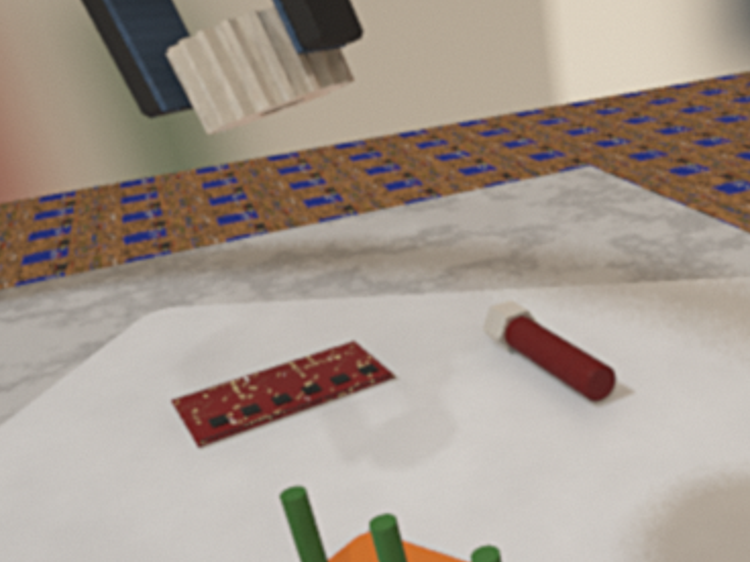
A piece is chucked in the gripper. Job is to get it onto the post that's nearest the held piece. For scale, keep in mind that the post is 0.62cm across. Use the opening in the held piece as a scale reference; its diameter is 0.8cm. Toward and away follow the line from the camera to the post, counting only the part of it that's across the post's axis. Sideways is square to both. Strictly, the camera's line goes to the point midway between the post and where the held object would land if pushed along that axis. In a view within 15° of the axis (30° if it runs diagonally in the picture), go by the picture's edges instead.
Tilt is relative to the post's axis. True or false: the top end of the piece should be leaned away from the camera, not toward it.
False
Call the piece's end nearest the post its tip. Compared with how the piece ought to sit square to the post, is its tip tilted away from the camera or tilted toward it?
Toward it
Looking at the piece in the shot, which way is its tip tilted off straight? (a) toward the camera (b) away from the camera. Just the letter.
a
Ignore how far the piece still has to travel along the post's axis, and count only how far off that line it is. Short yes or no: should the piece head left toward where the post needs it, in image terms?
Yes
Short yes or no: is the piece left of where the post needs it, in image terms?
No
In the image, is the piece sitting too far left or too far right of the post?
Right
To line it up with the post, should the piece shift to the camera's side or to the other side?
the other side
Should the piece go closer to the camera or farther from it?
Farther
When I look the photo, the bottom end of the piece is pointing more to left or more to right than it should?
right
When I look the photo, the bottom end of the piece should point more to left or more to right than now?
left
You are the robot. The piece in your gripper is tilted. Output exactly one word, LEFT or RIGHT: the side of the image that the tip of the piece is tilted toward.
RIGHT
